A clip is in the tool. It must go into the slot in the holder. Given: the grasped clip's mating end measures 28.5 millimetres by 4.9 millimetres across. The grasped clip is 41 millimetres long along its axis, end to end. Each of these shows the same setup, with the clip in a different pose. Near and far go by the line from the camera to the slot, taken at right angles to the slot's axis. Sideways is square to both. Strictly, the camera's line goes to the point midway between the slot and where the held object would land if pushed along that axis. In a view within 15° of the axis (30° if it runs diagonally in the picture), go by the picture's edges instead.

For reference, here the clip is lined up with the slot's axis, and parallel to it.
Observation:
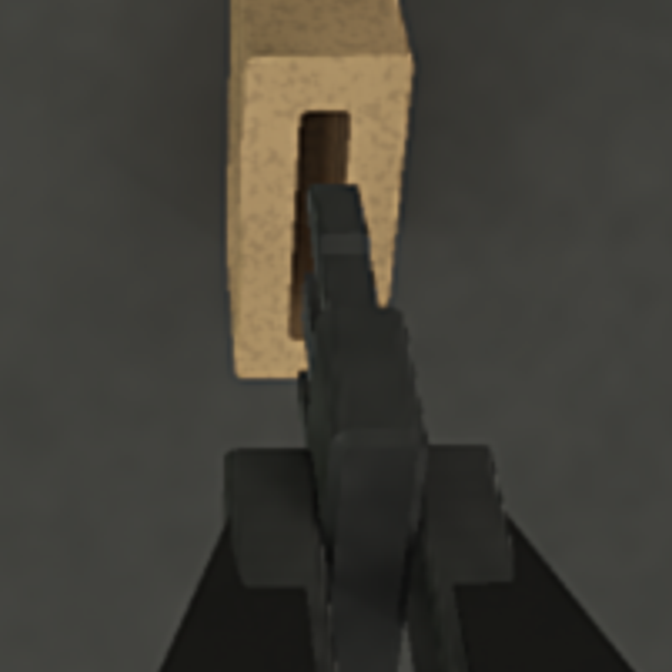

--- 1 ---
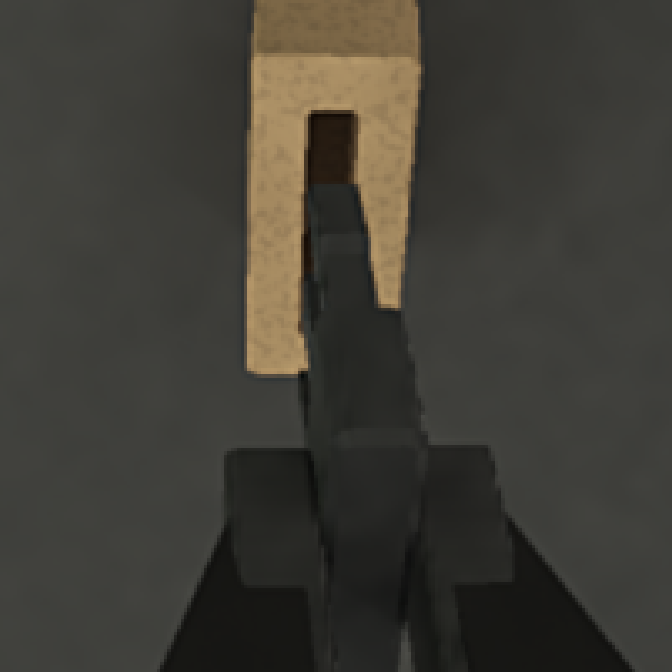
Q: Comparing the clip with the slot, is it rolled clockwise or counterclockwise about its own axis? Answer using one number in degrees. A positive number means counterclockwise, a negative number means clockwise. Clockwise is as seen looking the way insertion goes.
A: -0.9
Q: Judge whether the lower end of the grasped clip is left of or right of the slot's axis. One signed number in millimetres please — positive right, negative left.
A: 0.0
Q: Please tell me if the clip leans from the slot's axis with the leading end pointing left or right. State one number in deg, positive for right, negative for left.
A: -5.3
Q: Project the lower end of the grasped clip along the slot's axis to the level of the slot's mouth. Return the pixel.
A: (327, 229)
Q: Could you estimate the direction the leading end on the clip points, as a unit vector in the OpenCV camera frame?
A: [-0.02, -0.72, 0.70]

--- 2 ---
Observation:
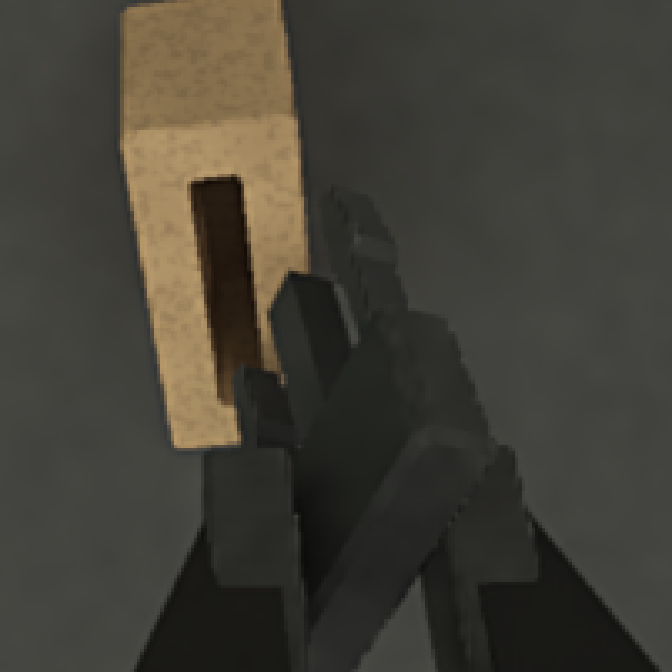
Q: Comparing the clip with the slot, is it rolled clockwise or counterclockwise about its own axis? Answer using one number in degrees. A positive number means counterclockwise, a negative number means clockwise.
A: -28.1
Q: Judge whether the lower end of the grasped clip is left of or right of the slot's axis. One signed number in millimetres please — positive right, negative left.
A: 7.0
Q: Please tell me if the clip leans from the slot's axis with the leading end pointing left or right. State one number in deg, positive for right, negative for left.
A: -5.4
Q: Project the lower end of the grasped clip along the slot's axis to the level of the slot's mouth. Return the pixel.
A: (297, 289)
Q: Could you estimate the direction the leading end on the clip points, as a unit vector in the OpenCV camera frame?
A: [-0.11, -0.71, 0.70]

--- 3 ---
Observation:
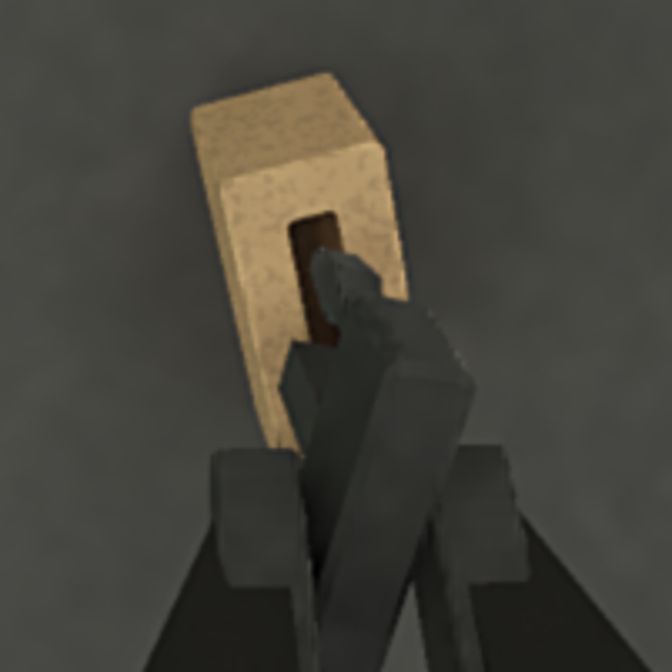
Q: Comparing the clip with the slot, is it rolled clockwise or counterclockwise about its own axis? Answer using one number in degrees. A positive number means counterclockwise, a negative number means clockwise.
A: -26.7
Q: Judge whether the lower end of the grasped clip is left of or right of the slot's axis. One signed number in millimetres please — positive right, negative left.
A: -3.9
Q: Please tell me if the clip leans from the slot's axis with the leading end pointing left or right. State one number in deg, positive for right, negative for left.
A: 0.1
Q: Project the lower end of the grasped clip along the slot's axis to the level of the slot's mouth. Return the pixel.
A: (304, 363)
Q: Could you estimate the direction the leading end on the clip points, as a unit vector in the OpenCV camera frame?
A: [-0.09, -0.48, 0.88]

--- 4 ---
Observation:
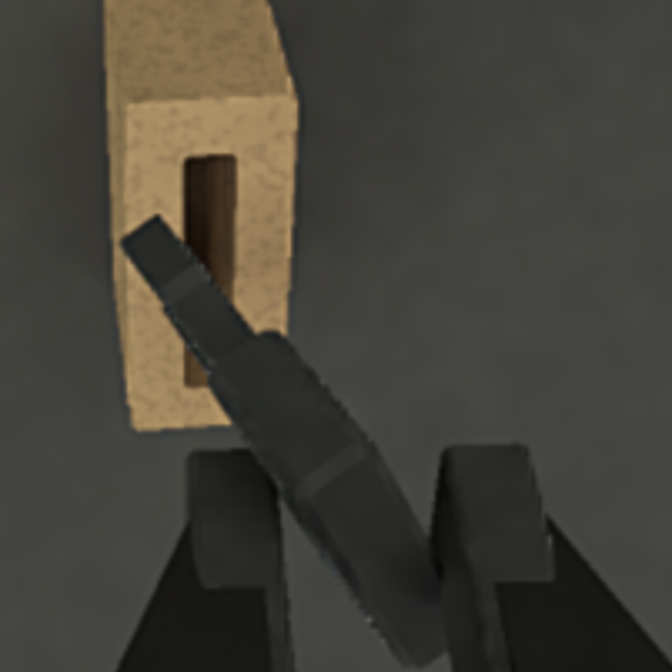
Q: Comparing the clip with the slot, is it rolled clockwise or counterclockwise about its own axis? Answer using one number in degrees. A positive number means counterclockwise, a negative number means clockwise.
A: 25.9
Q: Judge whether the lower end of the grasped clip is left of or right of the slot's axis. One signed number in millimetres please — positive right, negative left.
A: -2.4
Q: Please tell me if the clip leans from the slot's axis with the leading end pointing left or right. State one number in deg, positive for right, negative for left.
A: -19.0
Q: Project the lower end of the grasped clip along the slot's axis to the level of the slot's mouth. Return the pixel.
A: (186, 285)
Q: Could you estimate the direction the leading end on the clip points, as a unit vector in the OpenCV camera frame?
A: [-0.42, -0.65, 0.63]

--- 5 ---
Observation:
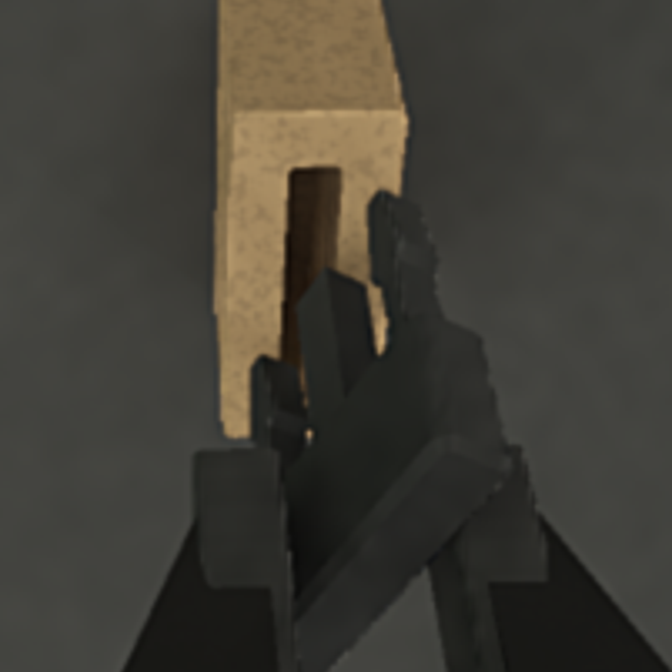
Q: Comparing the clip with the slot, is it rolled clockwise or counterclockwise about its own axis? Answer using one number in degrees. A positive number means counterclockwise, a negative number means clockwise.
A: -28.6
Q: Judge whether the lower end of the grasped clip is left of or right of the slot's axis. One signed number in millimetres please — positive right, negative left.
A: 2.2
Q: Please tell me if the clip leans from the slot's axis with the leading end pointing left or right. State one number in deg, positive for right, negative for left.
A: 0.0
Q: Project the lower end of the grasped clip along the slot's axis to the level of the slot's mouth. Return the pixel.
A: (330, 289)
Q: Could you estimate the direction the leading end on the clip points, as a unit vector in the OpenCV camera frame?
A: [-0.02, -0.72, 0.70]

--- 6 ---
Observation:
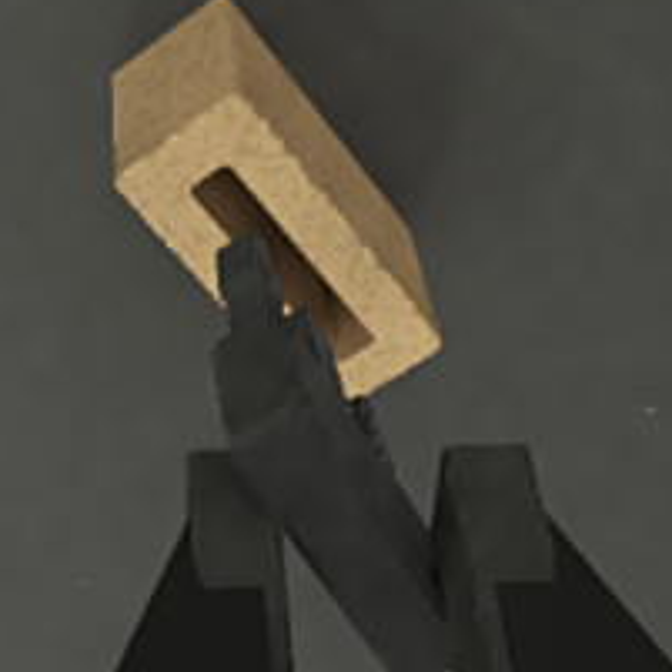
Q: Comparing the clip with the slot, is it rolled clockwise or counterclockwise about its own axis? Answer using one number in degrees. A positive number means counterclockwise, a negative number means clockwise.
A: -5.8
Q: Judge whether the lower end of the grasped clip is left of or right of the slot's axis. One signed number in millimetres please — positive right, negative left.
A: -0.1
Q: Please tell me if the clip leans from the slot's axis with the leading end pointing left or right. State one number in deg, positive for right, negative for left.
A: -2.7
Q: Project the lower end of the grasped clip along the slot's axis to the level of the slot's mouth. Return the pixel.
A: (284, 267)
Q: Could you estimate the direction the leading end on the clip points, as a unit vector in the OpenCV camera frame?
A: [-0.07, -0.58, 0.81]

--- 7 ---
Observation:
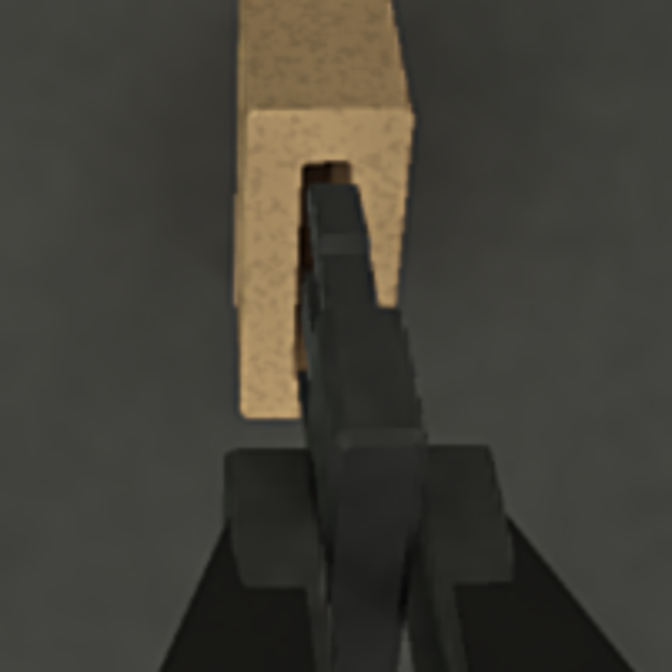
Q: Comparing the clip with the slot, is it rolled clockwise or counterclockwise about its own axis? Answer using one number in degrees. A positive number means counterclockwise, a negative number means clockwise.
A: -0.6
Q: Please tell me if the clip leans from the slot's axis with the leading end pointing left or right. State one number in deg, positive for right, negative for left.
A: -1.0
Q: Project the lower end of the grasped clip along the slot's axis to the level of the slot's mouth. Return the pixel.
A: (320, 238)
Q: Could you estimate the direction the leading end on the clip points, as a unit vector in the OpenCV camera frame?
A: [-0.02, -0.72, 0.70]
